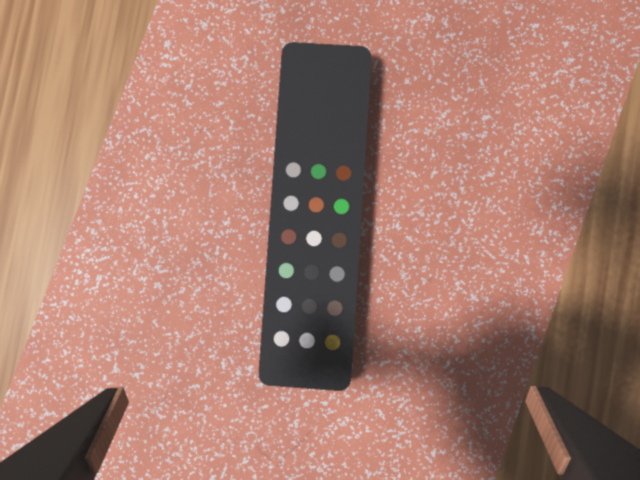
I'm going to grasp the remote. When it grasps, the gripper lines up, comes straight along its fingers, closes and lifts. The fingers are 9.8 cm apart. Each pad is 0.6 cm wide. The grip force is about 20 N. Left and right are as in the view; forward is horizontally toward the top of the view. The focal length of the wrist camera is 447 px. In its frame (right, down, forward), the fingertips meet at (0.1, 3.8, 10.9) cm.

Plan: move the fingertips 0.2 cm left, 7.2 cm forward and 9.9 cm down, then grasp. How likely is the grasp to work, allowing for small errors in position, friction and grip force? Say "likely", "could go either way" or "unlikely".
unlikely

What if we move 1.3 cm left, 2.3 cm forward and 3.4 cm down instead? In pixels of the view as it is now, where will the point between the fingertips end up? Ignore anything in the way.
(286, 288)

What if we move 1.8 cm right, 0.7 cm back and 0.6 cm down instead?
(394, 414)

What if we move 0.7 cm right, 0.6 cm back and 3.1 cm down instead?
(350, 383)
